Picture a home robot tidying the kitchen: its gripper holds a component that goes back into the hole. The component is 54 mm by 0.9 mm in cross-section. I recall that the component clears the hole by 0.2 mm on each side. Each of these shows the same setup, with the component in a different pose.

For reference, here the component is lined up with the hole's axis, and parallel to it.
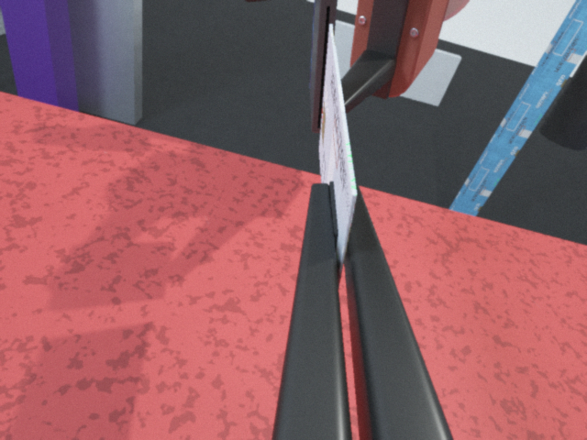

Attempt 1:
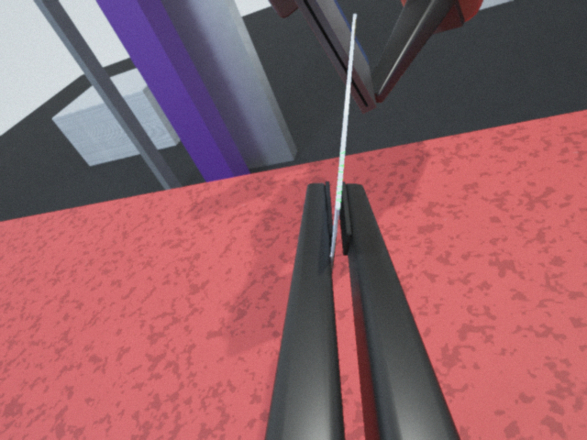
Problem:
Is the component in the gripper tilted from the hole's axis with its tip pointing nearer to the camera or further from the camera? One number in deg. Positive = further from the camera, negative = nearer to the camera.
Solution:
-2
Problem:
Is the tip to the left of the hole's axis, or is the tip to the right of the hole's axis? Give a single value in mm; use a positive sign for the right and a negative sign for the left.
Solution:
3
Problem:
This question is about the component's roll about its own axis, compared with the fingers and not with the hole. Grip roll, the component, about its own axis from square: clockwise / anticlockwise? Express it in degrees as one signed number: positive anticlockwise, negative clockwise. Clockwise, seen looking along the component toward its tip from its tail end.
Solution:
2

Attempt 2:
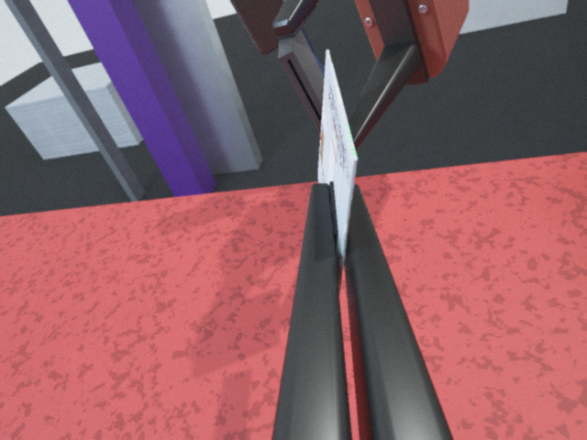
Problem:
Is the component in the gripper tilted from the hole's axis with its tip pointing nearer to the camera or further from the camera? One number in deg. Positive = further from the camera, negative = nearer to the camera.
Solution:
11
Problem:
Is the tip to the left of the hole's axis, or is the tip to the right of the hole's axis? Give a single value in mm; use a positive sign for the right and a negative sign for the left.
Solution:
2
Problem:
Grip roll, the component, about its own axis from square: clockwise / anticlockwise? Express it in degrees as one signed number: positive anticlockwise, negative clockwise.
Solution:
0

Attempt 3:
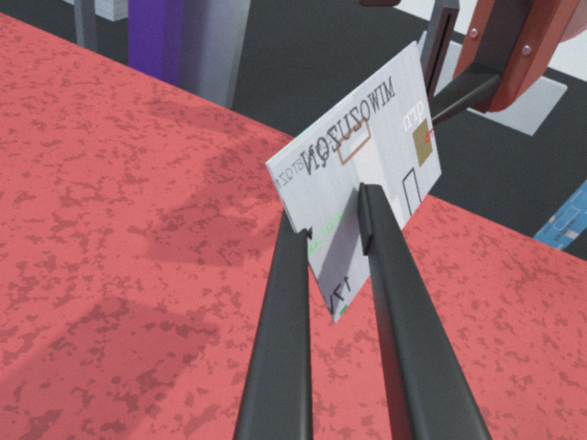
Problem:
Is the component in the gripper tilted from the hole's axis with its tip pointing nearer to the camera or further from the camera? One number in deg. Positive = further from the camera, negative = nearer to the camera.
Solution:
6
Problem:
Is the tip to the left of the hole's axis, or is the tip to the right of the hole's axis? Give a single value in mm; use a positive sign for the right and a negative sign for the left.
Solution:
-1
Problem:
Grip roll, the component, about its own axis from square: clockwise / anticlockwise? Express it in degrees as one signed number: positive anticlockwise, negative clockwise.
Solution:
26

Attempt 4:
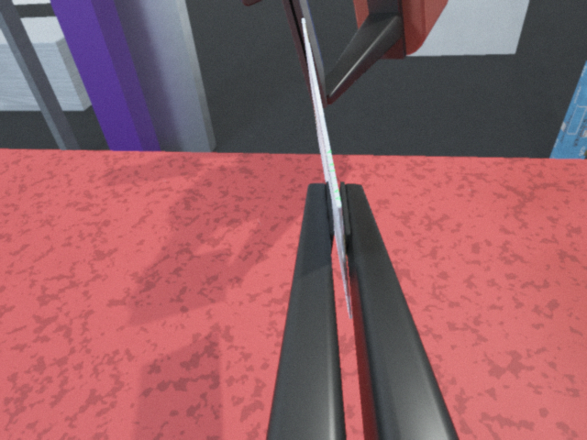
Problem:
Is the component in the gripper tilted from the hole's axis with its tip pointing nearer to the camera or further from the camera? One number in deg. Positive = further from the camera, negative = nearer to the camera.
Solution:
-3
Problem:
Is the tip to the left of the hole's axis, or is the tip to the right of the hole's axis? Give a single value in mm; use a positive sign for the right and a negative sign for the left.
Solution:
3
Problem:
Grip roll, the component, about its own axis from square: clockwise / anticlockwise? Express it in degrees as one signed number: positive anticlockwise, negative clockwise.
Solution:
10

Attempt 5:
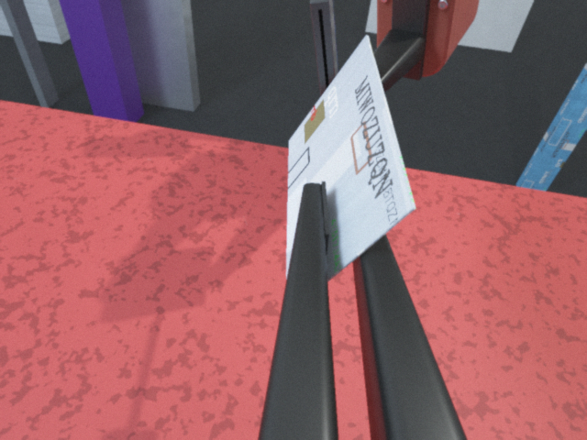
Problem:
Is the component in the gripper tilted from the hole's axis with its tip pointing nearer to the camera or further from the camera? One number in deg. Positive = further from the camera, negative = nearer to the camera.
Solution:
4
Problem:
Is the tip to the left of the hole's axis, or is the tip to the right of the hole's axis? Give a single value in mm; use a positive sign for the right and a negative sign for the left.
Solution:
-1
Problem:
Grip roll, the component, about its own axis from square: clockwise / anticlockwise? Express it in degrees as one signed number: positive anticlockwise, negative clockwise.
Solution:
-30

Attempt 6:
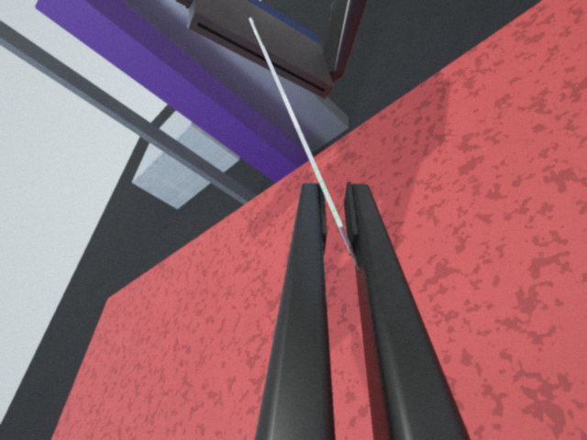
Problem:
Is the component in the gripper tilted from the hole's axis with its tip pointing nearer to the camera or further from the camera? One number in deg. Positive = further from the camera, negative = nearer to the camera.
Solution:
-5
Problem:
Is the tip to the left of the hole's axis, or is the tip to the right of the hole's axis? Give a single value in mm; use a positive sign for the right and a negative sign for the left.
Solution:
3
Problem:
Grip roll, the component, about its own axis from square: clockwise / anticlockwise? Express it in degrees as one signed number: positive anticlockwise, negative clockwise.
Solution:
19

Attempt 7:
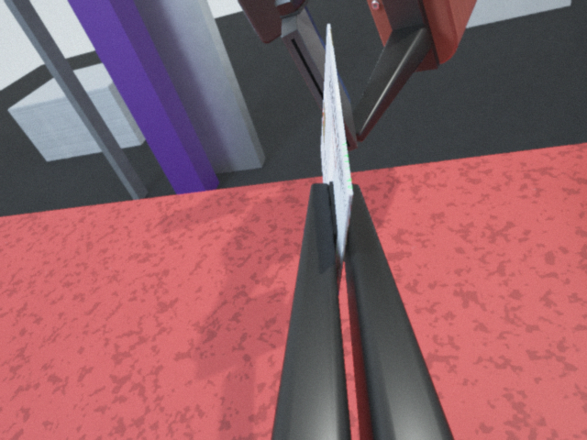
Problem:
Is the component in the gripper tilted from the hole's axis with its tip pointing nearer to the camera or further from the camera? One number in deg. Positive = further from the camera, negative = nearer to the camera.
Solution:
0
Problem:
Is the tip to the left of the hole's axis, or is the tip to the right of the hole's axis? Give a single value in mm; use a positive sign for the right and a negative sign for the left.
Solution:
1
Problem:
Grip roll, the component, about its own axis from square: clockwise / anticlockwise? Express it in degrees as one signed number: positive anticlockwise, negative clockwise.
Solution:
2
